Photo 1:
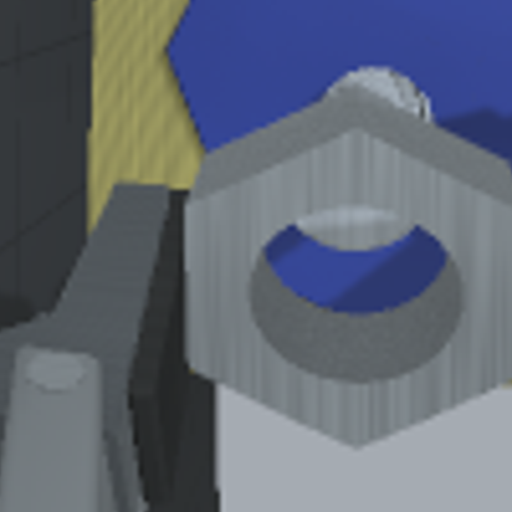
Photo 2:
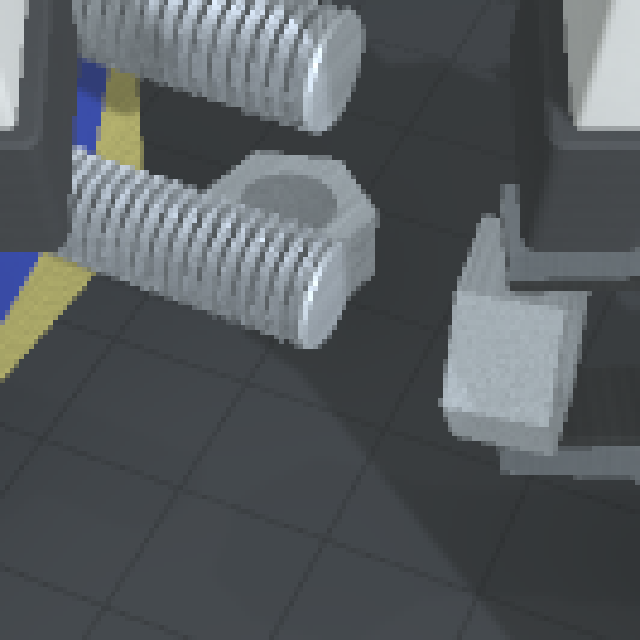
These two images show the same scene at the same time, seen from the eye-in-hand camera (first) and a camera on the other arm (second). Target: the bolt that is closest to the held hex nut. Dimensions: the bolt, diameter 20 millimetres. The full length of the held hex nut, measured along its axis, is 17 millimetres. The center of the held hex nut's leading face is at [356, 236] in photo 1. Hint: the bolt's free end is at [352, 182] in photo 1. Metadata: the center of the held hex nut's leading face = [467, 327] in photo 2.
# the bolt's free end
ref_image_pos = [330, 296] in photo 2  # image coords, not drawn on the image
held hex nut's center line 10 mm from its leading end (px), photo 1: [356, 270]
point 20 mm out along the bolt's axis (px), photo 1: [341, 212]
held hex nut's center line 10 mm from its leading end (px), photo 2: [527, 338]
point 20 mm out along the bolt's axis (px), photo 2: [440, 335]
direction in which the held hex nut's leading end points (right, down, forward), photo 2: [-0.95, -0.16, 0.26]
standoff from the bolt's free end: 24 mm
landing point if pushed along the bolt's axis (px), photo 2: [336, 280]
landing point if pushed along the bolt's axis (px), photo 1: [367, 197]

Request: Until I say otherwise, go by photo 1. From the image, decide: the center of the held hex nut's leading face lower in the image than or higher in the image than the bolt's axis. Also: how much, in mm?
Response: 2 mm lower

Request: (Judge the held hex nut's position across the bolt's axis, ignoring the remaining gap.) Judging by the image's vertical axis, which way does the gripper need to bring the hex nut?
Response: Up

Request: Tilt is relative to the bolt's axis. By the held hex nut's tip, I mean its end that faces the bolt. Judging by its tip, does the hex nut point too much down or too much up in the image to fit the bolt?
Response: up

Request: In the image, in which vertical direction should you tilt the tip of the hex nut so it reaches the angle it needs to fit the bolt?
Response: Down

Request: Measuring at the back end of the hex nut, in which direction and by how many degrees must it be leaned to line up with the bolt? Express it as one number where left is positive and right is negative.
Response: +3°

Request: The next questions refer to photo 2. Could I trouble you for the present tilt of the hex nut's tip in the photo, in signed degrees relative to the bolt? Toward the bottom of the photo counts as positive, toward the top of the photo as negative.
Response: +9°
